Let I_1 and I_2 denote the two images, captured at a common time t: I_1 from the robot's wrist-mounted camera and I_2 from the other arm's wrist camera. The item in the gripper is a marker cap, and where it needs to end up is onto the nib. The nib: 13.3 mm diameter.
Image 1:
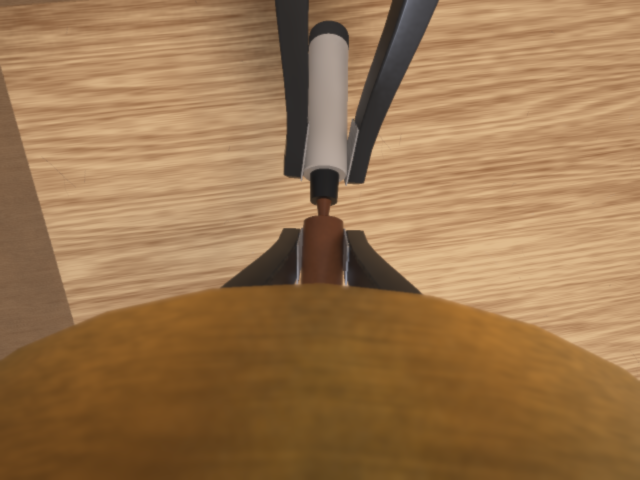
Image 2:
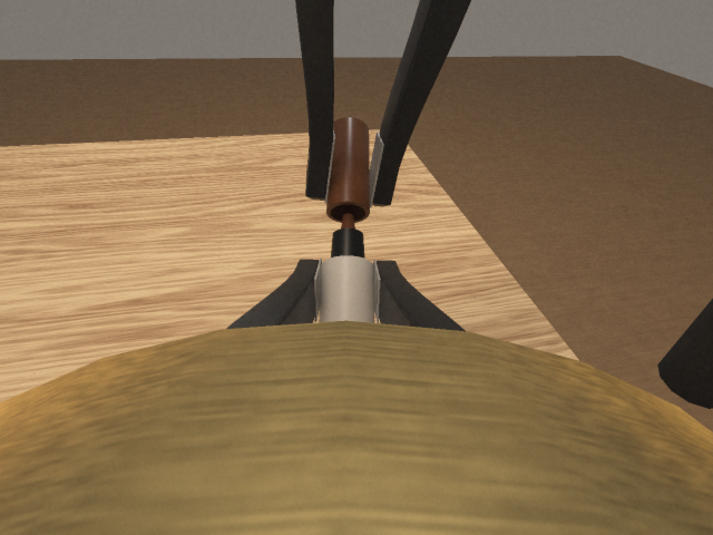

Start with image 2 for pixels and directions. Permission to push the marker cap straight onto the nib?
Yes. It's lined up and straight, so push it straight on.
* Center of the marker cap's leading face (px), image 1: (323, 222)
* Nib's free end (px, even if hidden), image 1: (323, 219)
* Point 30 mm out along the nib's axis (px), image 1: (321, 289)
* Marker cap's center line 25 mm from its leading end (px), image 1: (321, 279)
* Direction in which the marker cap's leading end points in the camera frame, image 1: [0.03, -0.96, 0.29]
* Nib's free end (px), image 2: (348, 216)
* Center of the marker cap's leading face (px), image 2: (348, 213)
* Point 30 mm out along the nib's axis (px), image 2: (349, 153)
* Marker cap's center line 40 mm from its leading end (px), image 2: (349, 132)
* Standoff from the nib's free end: 1.1 mm
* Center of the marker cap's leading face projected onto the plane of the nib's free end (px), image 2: (347, 215)
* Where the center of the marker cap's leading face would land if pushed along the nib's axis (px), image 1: (323, 219)
